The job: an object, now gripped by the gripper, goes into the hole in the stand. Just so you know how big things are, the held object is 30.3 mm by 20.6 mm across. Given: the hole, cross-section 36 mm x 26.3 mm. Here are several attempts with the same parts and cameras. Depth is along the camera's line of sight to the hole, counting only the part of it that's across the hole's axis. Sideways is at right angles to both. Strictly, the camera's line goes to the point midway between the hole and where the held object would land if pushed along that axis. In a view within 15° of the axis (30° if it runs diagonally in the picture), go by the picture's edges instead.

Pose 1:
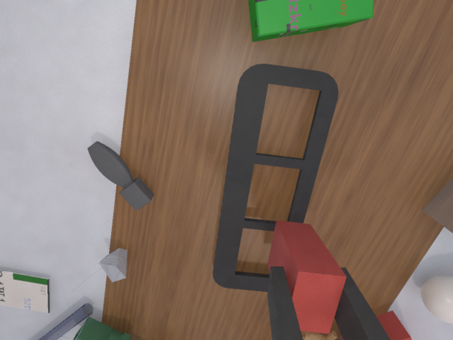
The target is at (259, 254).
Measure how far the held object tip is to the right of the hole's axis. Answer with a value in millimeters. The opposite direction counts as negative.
18.7
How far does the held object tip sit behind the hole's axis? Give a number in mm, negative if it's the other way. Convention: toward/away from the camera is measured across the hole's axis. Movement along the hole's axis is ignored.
-4.2
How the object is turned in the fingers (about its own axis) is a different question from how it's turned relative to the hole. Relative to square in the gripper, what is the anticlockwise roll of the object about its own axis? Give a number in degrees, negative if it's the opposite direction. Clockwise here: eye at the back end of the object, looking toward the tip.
-6.8

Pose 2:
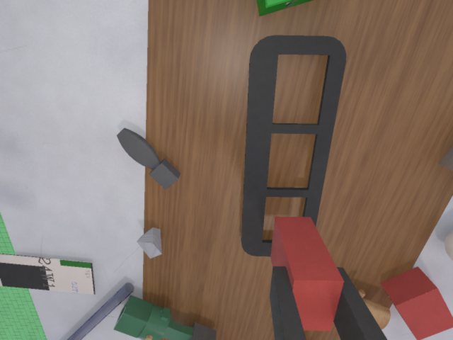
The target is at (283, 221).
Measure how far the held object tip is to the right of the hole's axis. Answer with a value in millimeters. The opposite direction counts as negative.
0.0
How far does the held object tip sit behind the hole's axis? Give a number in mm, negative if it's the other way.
0.0
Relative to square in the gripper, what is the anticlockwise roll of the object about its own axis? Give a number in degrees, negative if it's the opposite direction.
0.0

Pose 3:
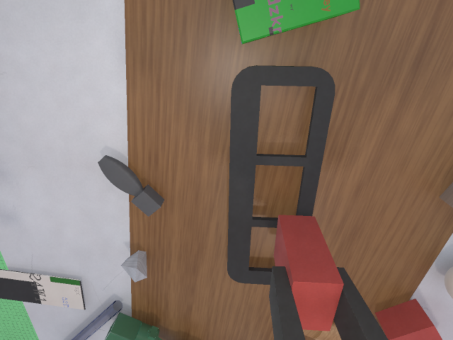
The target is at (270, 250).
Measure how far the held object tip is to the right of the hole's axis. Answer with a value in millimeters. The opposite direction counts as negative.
15.2
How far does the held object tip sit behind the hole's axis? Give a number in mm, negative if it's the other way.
-11.6
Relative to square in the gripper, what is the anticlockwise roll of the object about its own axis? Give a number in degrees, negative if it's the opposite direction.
0.1
